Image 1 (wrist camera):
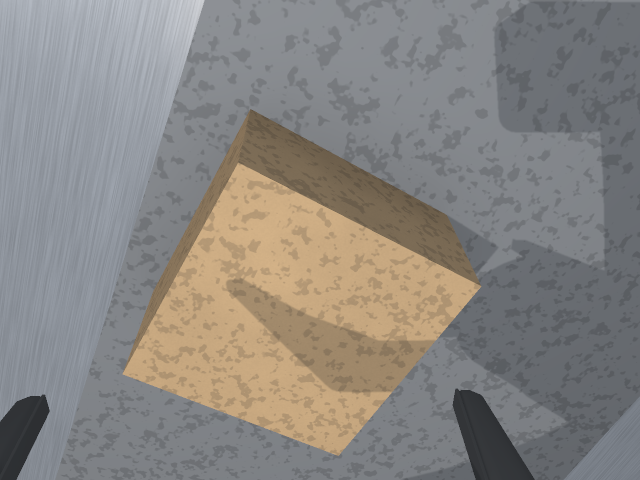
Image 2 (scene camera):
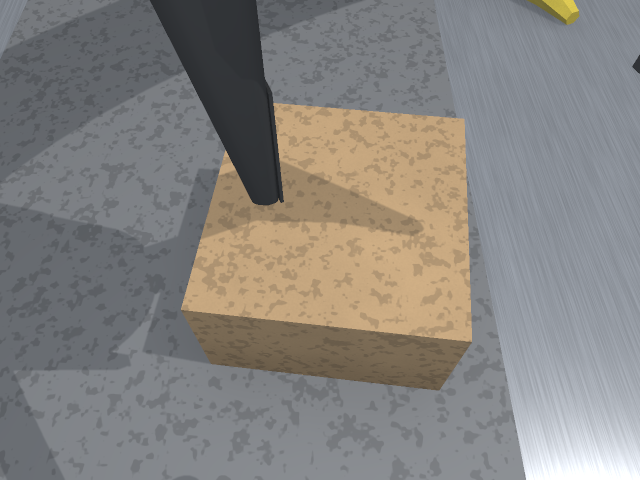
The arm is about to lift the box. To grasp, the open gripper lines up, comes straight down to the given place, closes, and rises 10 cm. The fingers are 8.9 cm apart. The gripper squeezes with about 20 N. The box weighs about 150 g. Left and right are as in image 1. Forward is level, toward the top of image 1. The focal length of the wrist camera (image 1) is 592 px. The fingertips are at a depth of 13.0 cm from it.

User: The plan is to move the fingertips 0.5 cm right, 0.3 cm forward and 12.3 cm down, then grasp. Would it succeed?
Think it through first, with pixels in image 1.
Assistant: Open fingertips: (173, 168) and (396, 169)
Their height above the table: 1.7 cm
Way in: clear.
The fingers overlap it by 4.1 cm from their tips.
They meet a corner or a slope.
That's too steep for friction to hold.
Answer: No.

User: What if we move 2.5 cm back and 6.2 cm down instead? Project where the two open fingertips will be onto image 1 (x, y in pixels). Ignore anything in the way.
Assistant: (134, 320) and (402, 317)

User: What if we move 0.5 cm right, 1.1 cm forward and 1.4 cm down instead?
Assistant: (79, 322) and (464, 319)

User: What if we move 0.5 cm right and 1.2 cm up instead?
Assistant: (49, 445) and (489, 438)
